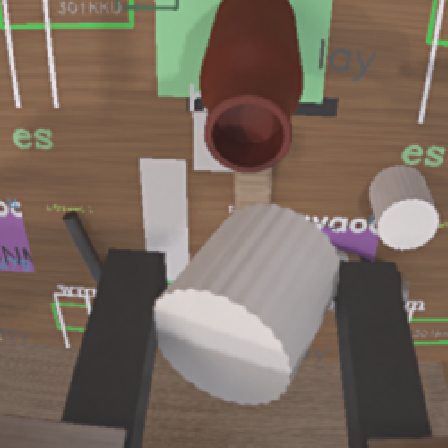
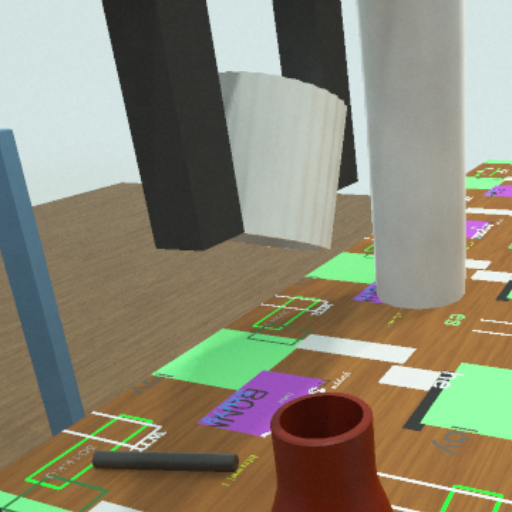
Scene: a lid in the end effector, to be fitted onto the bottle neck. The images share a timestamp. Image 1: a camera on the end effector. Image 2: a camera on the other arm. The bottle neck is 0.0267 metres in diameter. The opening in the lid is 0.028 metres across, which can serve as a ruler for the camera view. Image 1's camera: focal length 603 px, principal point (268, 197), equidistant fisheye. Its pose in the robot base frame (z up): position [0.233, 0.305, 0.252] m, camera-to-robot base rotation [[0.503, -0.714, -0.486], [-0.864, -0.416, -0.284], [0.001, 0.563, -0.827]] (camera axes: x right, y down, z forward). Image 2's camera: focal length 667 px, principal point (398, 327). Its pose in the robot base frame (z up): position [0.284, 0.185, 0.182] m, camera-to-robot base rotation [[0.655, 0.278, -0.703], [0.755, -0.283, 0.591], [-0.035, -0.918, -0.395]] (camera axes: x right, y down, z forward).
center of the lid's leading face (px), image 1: (278, 261)
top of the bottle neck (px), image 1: (248, 136)
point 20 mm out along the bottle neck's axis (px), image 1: (245, 171)
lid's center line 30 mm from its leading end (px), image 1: (222, 344)
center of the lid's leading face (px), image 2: (259, 240)
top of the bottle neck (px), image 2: (321, 416)
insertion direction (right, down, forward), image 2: [0.03, 0.92, 0.40]
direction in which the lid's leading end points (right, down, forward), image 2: [-0.12, 0.99, 0.03]
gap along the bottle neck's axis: 49.1 mm
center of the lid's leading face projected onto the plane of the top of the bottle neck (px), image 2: (281, 428)
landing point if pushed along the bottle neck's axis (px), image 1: (276, 156)

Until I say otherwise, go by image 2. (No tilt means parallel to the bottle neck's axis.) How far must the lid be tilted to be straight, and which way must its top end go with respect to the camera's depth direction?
20 degrees, top end toward the camera

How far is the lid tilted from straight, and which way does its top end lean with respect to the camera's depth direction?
20 degrees, top end away from the camera

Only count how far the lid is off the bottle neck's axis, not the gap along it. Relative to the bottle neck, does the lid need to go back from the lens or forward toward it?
Back from the lens, 3.9 mm.

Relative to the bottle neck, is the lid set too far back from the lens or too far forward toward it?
Too far forward toward the lens, 3.9 mm.

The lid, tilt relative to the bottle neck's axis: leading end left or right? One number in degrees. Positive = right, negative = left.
-13

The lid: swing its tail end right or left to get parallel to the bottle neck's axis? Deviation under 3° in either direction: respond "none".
left
